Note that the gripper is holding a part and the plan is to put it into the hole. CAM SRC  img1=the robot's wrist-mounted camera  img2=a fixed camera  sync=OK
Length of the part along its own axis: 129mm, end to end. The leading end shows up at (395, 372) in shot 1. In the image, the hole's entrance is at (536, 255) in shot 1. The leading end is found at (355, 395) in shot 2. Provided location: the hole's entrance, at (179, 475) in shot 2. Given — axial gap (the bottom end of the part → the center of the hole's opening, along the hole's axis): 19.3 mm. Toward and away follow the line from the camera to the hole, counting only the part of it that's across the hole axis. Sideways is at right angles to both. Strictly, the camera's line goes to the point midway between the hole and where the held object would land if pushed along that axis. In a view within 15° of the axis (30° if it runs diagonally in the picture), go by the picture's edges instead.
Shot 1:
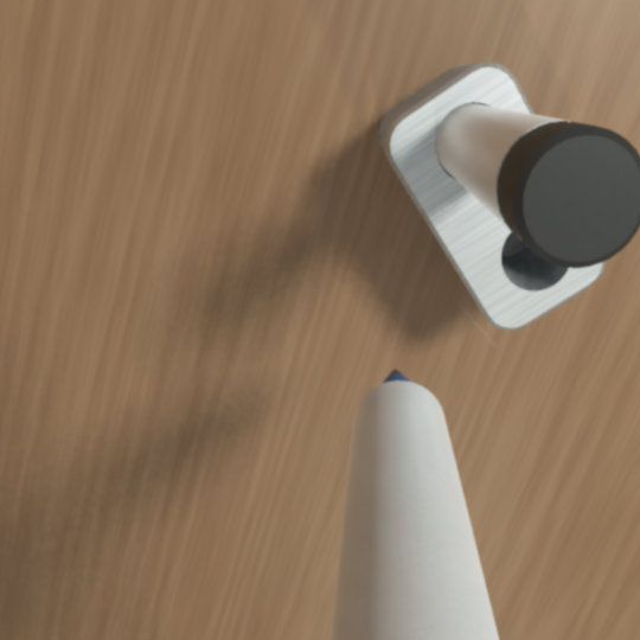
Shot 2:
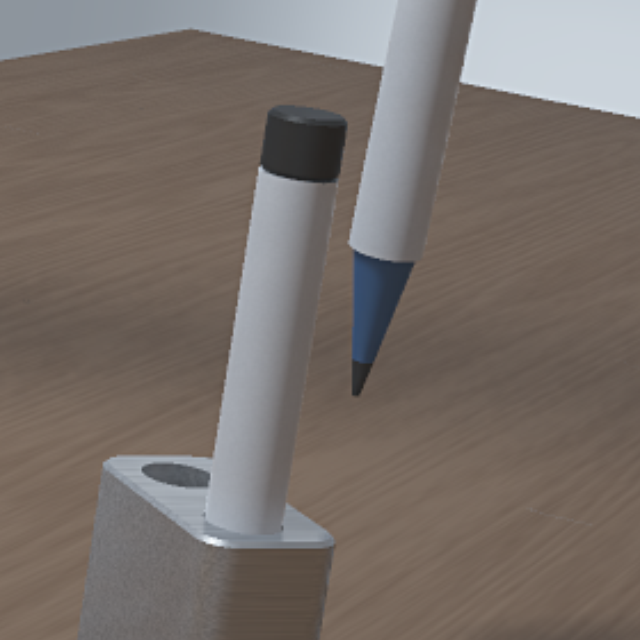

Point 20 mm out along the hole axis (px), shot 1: (557, 275)
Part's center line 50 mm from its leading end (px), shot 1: (401, 456)
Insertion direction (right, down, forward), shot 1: [-0.09, -0.40, 0.91]
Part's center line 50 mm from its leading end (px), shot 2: (399, 184)
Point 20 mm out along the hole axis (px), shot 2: (193, 388)
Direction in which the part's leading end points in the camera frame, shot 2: [-0.12, 0.94, 0.31]
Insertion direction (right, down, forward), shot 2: [-0.11, 0.97, 0.22]
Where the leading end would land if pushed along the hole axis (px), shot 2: (342, 477)
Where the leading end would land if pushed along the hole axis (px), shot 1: (391, 345)
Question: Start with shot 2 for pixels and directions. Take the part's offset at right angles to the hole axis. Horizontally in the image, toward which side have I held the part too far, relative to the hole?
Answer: The right.
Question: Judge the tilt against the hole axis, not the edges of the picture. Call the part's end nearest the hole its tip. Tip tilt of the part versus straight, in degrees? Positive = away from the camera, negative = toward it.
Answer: +5°
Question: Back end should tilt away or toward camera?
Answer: away
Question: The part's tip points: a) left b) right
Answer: a
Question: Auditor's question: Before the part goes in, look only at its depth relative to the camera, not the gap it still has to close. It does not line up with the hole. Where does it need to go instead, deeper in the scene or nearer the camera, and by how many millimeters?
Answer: Nearer the camera, 20.6 mm
